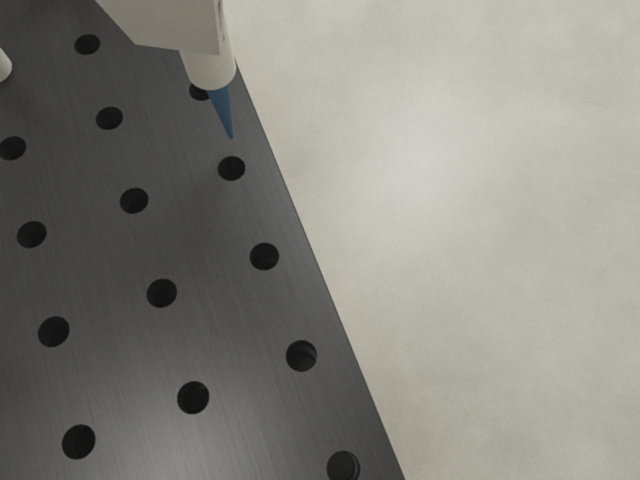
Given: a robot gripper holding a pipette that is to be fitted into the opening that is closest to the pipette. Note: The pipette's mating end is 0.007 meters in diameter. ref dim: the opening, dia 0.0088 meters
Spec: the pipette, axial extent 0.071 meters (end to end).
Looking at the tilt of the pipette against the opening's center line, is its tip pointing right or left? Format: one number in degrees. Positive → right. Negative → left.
1

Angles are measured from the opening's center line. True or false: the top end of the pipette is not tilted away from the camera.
True

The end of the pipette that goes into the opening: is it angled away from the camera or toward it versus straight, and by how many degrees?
Away from the camera, 2°

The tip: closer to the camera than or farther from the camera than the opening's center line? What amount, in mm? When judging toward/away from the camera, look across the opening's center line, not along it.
7 mm farther

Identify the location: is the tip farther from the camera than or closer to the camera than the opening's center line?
Farther
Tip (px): [231, 137]
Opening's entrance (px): [231, 168]
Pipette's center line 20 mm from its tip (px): [220, 101]
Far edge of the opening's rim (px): [228, 156]
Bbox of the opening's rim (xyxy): [217, 155, 245, 181]
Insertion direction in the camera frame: [-0.01, 0.35, 0.94]
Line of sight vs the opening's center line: 29°
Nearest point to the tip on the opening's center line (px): [228, 159]
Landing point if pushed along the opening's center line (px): [233, 146]
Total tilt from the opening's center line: 2°
